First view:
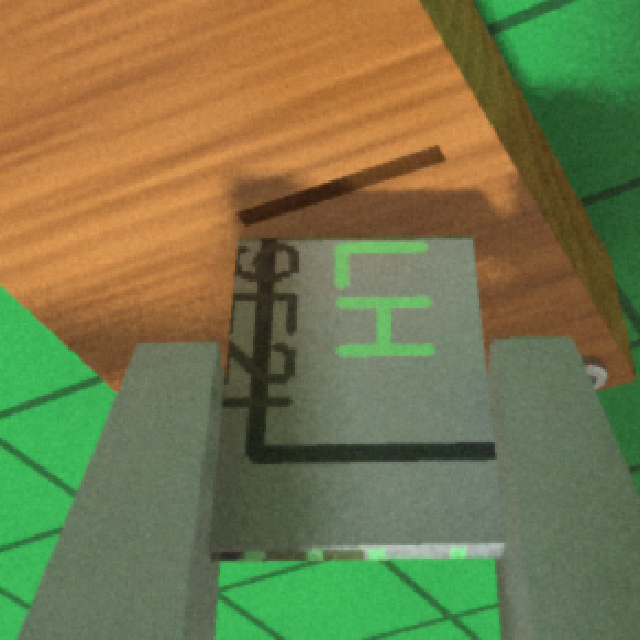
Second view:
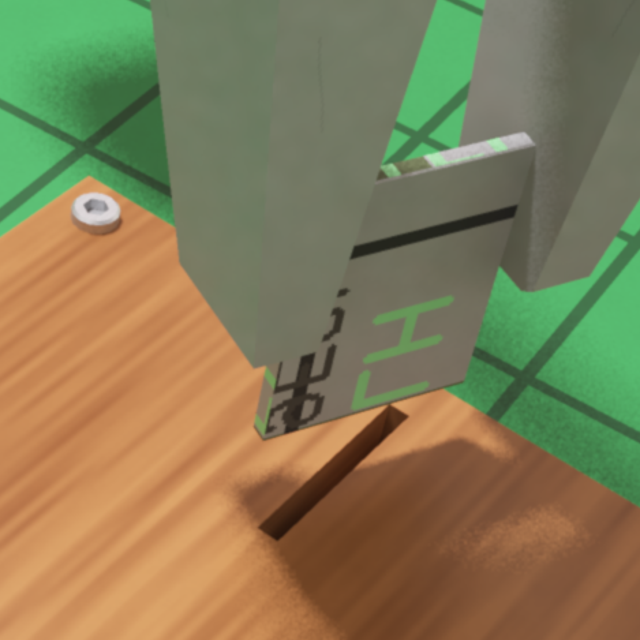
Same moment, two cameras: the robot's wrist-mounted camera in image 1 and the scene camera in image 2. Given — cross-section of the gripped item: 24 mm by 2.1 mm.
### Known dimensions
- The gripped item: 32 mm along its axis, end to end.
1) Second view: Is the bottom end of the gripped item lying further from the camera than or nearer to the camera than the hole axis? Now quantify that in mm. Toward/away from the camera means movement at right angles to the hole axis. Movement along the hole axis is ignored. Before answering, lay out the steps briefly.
The second view: leading end at [359, 405], hole at [335, 470]
The first view: leading end at [355, 242], hole at [339, 187]
Let g be the gap along the axis, d the offset away from the second view's camera, and s the offset to the right in the second view
s ≈ 0.8 mm
In the second view it looks 7.0 mm out along the axis: 0.69 g + 0.72 d = 7.0
In the first view it looks 5.6 mm out along the axis: 0.75 g - 0.51 d + 0.42 s = 5.6
Solving: g = 8.3 mm, d = 1.8 mm
Answer: Further, 1.8 mm
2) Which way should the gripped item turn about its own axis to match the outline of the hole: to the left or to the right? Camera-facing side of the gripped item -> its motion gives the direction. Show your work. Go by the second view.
Across its leading end, its midline runs from [257, 435] to [457, 377]
Matched to the hole, that would run from [292, 468] to [423, 347]
So it's rolled about 25° to the left
Answer: Right
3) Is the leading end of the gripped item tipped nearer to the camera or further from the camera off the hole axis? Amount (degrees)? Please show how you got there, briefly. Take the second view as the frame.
Leading end at [359, 405]
30 mm back along its center line: [418, 179]
If it were straight, that would be at [418, 179]
The difference has a component of 0.0 px further from the camera
At about 6.67 px/mm, that's 0.0 / 6.67 = 0.0 mm
Its back end leans asin(0.0 / 30) = 0° that way
Answer: 0°
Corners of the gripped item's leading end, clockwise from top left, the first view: [238, 237], [472, 234], [470, 247], [239, 250]
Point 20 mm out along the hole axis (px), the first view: [338, 345]
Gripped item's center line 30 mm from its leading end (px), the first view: [357, 530]
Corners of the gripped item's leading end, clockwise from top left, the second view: [252, 428], [452, 370], [463, 384], [262, 442]
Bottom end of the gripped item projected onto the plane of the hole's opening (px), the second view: [345, 460]
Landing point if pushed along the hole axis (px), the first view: [354, 181]
